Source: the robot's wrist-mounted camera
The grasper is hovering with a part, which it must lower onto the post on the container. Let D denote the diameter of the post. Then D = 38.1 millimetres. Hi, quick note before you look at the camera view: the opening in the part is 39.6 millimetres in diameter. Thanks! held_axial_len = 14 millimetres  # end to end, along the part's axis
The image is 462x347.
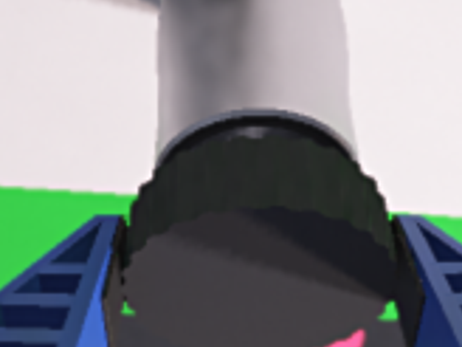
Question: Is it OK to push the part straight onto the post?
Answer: Yes. It's lined up and straight, so guide it straight on.

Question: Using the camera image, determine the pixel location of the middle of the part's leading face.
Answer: (258, 228)

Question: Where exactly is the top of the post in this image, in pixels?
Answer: (257, 190)

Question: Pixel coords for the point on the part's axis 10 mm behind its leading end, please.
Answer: (260, 276)

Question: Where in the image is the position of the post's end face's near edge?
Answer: (254, 115)

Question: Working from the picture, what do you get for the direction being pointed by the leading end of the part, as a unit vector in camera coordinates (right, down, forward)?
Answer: [0.00, -0.78, 0.63]

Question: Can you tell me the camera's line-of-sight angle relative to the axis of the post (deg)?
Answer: 48.7 deg

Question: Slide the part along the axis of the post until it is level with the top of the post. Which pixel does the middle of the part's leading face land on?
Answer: (257, 190)

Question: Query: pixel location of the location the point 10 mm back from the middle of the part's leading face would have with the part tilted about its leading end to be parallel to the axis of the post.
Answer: (259, 276)
